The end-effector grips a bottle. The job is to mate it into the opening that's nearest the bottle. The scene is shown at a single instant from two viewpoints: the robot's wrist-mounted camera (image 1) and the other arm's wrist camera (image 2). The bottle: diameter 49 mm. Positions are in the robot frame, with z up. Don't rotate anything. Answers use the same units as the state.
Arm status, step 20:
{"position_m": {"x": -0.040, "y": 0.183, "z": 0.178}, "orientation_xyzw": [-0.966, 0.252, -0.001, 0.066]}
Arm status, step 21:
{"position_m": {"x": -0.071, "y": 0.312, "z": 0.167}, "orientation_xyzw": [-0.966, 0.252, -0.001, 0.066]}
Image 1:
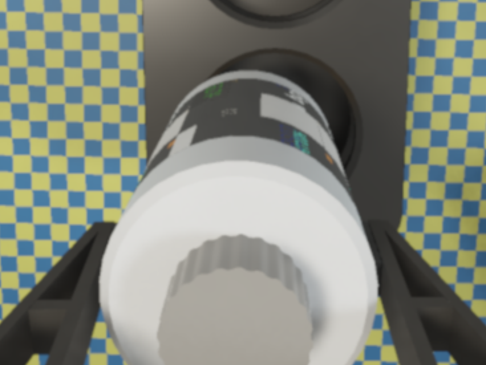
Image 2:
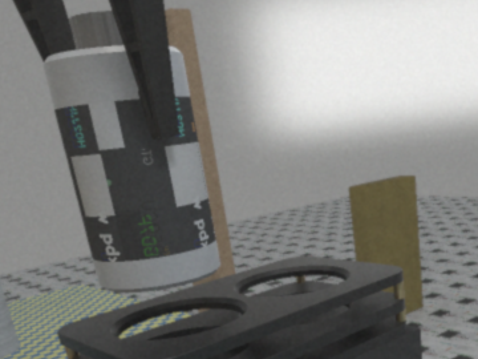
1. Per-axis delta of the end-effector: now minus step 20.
{"x": -0.031, "y": 0.129, "z": -0.011}
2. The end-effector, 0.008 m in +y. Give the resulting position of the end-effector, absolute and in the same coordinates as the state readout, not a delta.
{"x": -0.071, "y": 0.320, "z": 0.167}
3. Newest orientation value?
[-0.966, 0.252, -0.001, 0.066]
